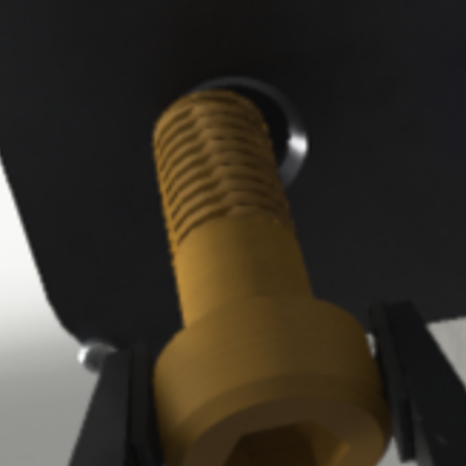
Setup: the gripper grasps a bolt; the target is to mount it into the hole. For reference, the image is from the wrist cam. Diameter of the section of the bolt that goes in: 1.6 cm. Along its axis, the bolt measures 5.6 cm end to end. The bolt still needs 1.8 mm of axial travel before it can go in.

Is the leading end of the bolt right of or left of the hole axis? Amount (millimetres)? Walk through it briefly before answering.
Leading end at (208, 134), hole at (232, 145)
Gap along the axis ≈ 1.8 mm
Pushed straight in, it lands at (208, 128)
Its miss has a component of 22.5 px left
Scale that way ≈ 7.14 px/mm
Offset = 22.5 / 7.14 = 3.2 mm
Final answer: 3.2 mm left

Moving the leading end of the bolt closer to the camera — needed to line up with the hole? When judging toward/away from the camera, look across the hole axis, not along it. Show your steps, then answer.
Leading end at (208, 134), hole at (232, 145)
Gap along the axis ≈ 1.8 mm
Pushed straight in, it lands at (208, 128)
Its miss has a component of 19.6 px closer to the camera
Scale that way ≈ 6.44 px/mm
Offset = 19.6 / 6.44 = 3.0 mm
Final answer: no

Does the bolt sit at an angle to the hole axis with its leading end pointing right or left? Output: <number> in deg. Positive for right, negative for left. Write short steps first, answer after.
Leading end at (208, 134)
50 mm back along its center line: (273, 420)
If it were straight, that would be at (225, 357)
The difference has a component of 42.3 px right
At about 9.49 px/mm, that's 42.3 / 9.49 = 4.5 mm
Its rear end leans asin(4.5 / 50) = 5° that way, so its leading end points left
Final answer: -5

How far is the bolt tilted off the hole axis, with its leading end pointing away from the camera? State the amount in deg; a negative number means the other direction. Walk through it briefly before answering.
If it were straight, the bolt would be seen about 27° from end-on
It's seen about 39° from end-on
Its rear end leans 39 - 27 = 12° farther from the camera, so its leading end points closer to the camera
Final answer: -12
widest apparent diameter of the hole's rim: 120 px
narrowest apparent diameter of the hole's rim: 107 px
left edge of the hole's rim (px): (172, 151)
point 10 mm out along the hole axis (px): (236, 180)
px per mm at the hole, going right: 7.1
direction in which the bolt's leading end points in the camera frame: [-0.16, -0.73, 0.67]
